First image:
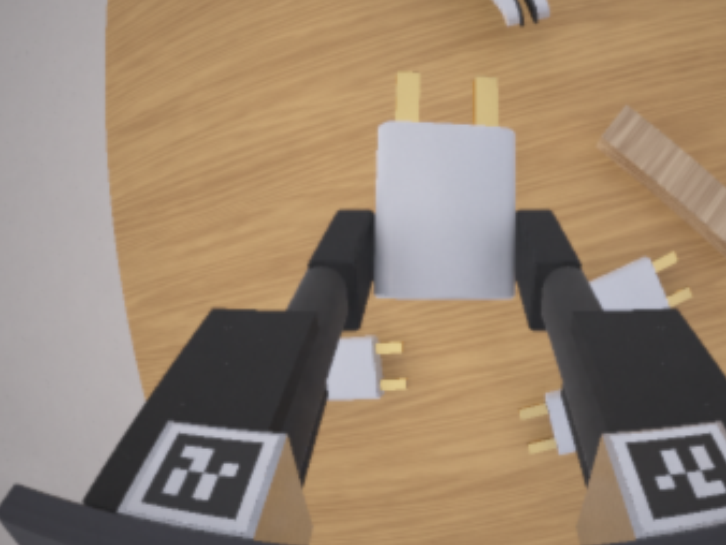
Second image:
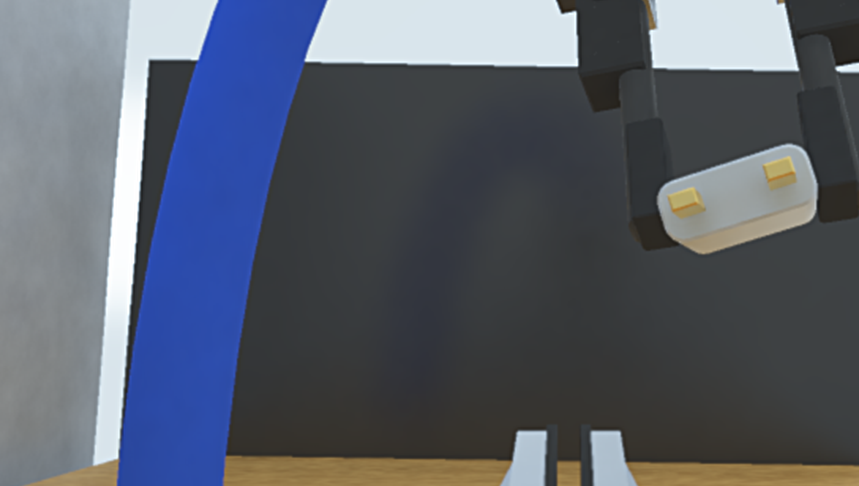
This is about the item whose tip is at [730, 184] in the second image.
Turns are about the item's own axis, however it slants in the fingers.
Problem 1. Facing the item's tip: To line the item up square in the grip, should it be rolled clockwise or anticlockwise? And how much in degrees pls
clockwise, 8.2°
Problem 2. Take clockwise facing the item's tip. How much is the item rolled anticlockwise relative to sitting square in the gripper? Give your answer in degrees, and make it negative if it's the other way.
8.2
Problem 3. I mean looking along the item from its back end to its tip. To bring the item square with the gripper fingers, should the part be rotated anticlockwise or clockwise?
anticlockwise
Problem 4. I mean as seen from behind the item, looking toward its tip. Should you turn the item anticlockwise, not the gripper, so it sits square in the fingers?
yes
